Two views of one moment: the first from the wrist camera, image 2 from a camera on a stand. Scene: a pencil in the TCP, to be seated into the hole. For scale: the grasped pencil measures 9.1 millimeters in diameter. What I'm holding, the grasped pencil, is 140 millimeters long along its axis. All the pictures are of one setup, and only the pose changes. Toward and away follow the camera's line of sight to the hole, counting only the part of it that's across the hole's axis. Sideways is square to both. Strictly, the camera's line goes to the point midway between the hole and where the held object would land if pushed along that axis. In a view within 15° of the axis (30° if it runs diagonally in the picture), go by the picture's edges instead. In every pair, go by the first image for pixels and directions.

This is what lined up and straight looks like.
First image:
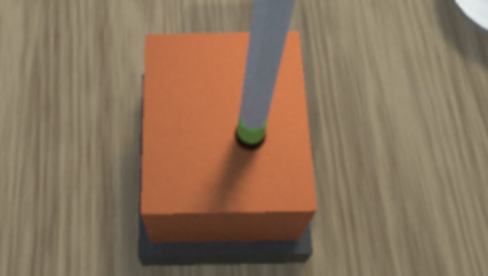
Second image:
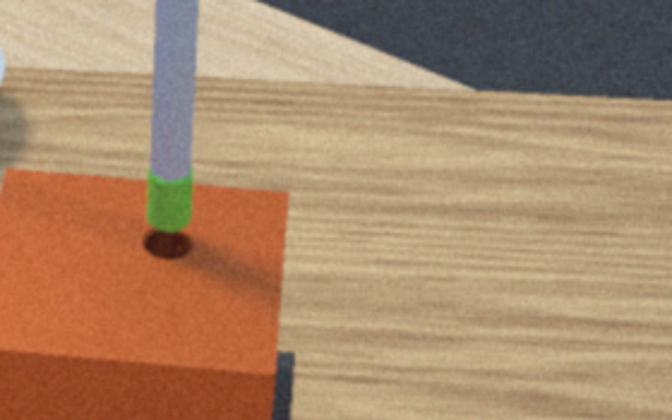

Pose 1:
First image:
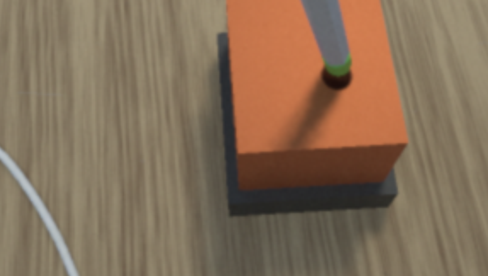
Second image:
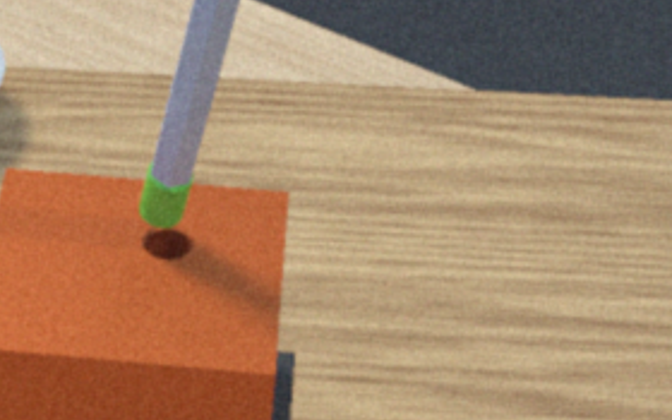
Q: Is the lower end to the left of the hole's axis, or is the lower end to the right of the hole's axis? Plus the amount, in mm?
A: left, 0.7 mm

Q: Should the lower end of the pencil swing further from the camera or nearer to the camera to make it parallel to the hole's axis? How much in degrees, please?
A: nearer, 12°

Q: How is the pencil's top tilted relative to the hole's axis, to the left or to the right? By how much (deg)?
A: left, 6°

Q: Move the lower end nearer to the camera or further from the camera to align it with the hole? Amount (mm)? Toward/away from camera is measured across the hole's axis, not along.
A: nearer, 1.6 mm

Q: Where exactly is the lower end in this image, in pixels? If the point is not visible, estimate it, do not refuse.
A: (338, 62)

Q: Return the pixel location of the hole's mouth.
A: (336, 75)

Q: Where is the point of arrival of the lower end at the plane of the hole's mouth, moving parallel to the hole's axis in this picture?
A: (335, 70)

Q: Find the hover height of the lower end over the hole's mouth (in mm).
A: 7.5 mm

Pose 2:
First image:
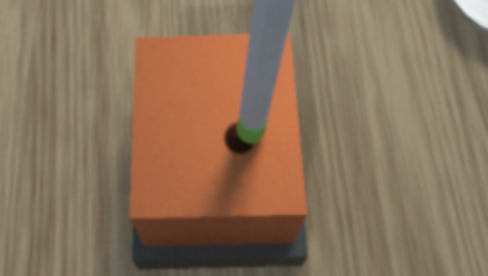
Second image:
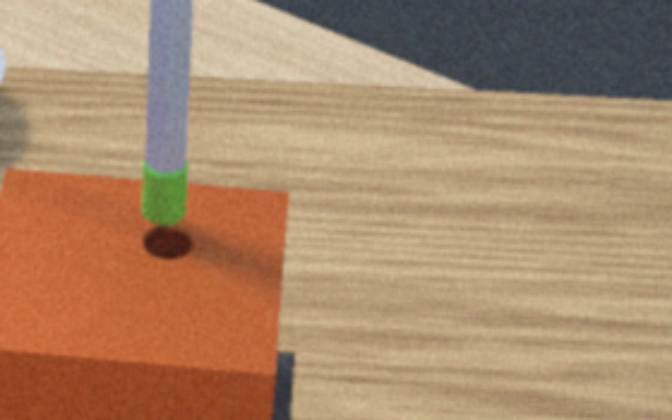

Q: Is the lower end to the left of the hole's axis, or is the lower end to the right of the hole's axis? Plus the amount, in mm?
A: right, 3.4 mm

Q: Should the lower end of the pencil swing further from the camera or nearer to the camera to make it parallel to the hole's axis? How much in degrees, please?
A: 0°

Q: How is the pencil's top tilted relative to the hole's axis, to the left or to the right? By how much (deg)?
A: right, 1°

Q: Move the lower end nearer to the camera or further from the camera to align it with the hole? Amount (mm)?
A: nearer, 1.8 mm

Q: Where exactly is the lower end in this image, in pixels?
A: (251, 129)

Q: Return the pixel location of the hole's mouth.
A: (240, 138)

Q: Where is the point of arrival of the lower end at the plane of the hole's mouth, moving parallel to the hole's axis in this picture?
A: (250, 133)

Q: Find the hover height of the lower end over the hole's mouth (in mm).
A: 4.3 mm

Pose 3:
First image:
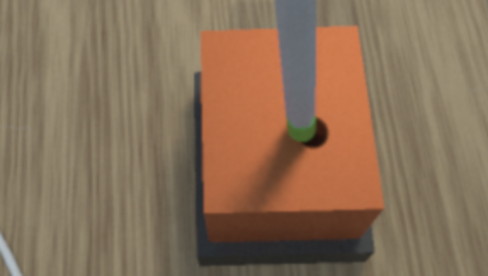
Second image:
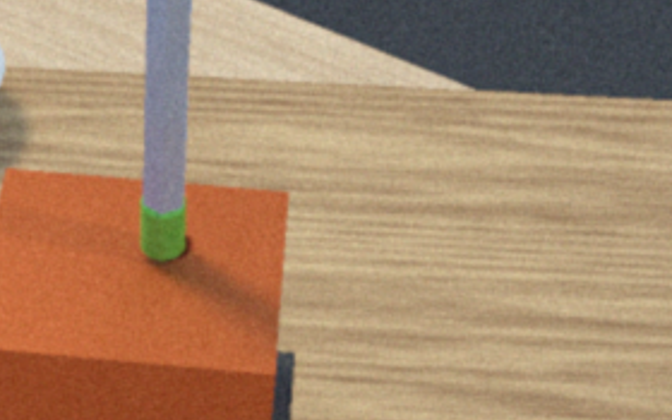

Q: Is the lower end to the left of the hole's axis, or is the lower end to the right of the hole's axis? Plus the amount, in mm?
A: left, 3.6 mm

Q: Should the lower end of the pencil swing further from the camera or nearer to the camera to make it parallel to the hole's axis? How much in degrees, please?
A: nearer, 2°

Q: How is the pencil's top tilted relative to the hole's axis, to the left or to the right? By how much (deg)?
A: left, 5°

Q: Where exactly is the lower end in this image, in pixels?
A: (301, 128)

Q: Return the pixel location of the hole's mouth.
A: (312, 132)

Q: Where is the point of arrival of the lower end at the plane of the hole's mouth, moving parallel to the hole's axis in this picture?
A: (300, 129)

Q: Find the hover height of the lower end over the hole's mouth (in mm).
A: 1.7 mm

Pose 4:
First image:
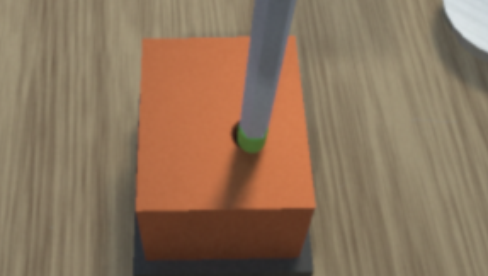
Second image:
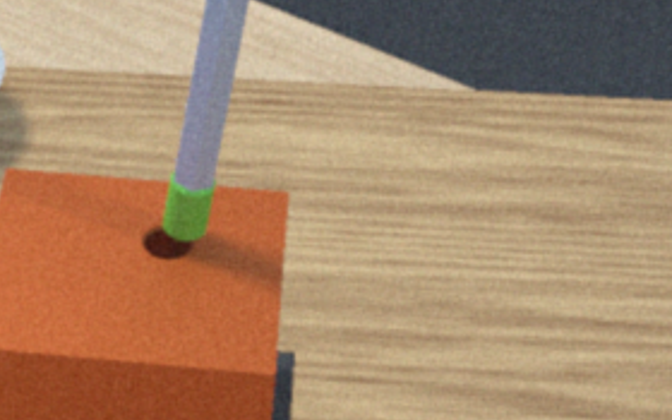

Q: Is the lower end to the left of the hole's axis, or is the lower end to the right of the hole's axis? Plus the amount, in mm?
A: right, 1.7 mm

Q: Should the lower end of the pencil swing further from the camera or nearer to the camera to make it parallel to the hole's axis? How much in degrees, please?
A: nearer, 6°

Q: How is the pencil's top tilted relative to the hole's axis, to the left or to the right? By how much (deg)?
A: right, 1°

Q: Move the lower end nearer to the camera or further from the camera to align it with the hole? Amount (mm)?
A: further, 2.8 mm

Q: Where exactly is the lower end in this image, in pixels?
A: (251, 139)

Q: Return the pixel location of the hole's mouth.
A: (247, 134)

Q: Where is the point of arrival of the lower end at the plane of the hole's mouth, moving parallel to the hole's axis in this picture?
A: (251, 143)

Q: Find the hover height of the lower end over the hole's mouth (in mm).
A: 2.9 mm

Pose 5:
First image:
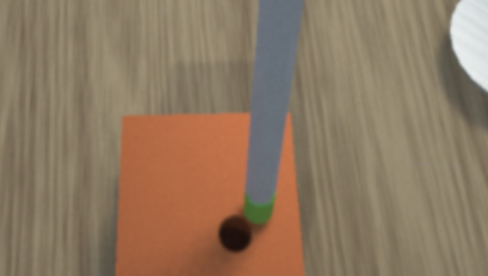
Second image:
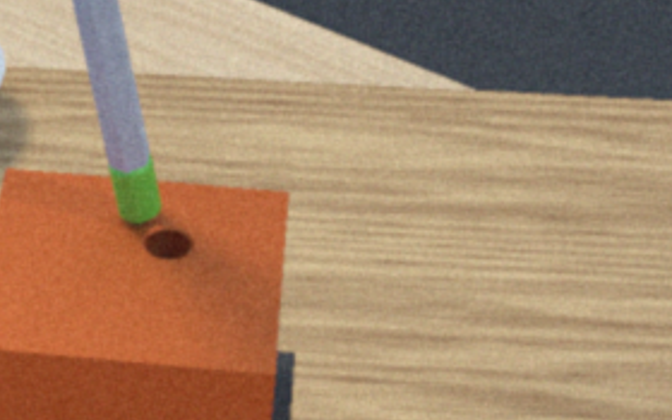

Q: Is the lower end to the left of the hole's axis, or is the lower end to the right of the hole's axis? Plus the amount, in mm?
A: right, 7.1 mm

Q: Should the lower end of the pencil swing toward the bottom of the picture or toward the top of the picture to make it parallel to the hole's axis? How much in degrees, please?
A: up, 11°

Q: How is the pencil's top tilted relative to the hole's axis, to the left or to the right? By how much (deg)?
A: 0°

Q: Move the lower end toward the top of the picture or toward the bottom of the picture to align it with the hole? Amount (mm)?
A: down, 6.5 mm

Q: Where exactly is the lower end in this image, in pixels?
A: (258, 209)

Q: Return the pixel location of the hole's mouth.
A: (235, 233)

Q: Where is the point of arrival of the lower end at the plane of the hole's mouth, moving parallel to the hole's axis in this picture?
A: (257, 210)

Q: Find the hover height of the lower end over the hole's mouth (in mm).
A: 1.5 mm
